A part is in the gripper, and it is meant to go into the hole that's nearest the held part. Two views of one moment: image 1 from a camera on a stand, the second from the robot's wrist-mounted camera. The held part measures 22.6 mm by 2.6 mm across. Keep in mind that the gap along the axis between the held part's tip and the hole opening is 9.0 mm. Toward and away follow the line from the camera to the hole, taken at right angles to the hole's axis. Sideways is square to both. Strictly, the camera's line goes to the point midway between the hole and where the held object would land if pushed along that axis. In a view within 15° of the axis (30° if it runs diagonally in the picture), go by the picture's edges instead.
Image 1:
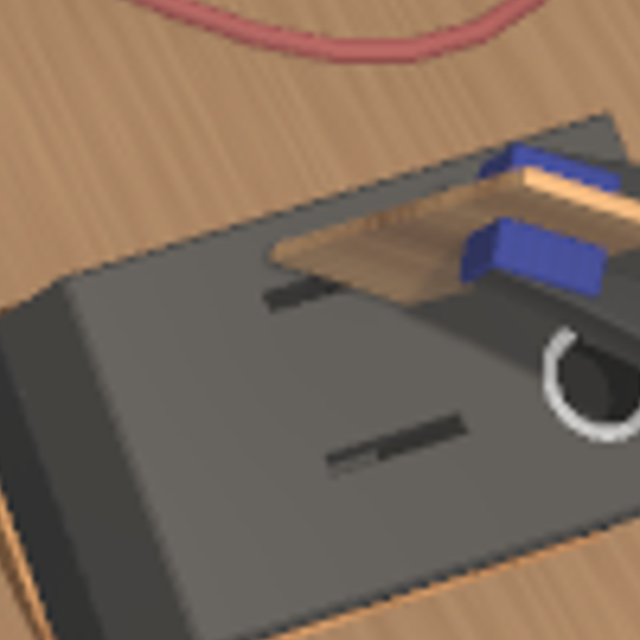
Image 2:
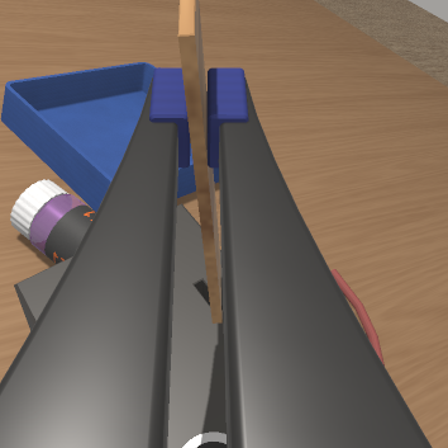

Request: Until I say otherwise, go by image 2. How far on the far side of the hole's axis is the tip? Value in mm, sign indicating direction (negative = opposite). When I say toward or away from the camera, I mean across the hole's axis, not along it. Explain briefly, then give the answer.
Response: Image 2: tip at [216, 286], hole at [219, 309]
Image 1: tip at [341, 274], hole at [334, 282]
Let g be the gap along the axis, d the offset away from image 2's camera, and s the offset to the right in image 2
s ≈ -1.3 mm
In image 2 it looks 6.3 mm out along the axis: 0.53 g + 0.85 d + 0.01 s = 6.3
In image 1 it looks 1.5 mm out along the axis: 0.39 g - 0.61 d + 0.69 s = 1.5
Solving: g = 9.0 mm, d = 1.8 mm
=> 1.8
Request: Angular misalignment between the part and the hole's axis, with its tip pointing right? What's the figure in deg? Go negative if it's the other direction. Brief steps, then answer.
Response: Tip at [216, 286]
50 mm back along its center line: [204, 166]
If it were straight, that would be at [221, 157]
The difference has a component of 16.9 px left
At about 4.53 px/mm, that's 16.9 / 4.53 = 3.7 mm
Its back end leans asin(3.7 / 50) = 4° that way, so its tip points right
=> 4
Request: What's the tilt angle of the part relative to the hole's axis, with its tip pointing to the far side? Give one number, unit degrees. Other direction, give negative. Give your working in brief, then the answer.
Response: Tip at [216, 286]
50 mm back along its center line: [204, 166]
If it were straight, that would be at [221, 157]
The difference has a component of 8.9 px to the near side
At about 3.17 px/mm, that's 8.9 / 3.17 = 2.8 mm
Its back end leans asin(2.8 / 50) = 3° that way, so its tip points to the far side
=> 3
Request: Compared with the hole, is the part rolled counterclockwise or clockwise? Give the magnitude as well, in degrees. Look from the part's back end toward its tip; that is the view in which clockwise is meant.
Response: clockwise, 33°
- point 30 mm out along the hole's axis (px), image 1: [403, 243]
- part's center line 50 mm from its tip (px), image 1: [474, 237]
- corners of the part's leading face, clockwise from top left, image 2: [211, 253], [220, 252], [222, 323], [212, 323]
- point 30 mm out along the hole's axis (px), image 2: [223, 245]
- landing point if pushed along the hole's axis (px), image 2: [215, 304]
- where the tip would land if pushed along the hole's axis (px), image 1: [321, 285]
